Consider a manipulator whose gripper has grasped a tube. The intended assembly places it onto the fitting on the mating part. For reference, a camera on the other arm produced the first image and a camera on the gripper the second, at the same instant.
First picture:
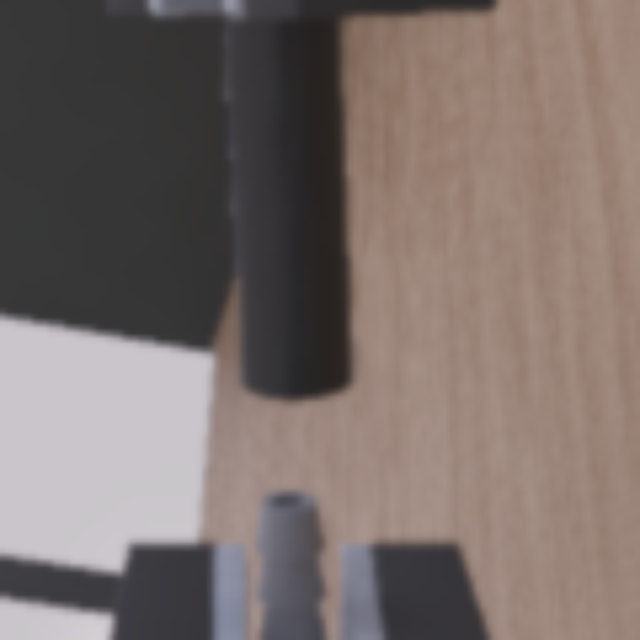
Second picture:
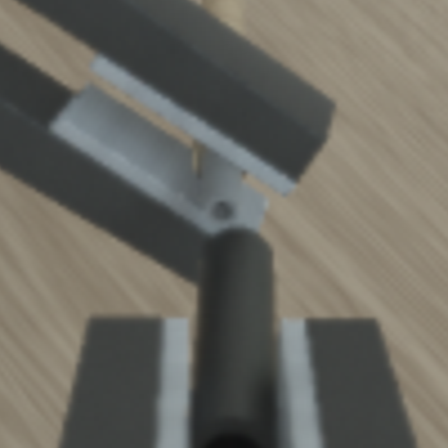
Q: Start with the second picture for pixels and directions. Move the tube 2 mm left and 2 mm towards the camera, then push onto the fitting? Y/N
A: Yes. It's already straight, so go ahead.
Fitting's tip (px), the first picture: (289, 500)
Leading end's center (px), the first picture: (298, 384)
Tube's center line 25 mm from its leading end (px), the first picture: (285, 72)
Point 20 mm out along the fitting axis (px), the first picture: (282, 251)
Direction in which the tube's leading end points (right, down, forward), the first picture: [0.05, 0.98, 0.18]
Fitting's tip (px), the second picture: (221, 211)
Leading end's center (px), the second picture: (237, 259)
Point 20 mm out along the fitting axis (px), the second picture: (221, 287)
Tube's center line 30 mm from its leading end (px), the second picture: (233, 388)
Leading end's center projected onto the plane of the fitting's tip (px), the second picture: (236, 228)
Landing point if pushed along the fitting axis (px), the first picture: (300, 487)
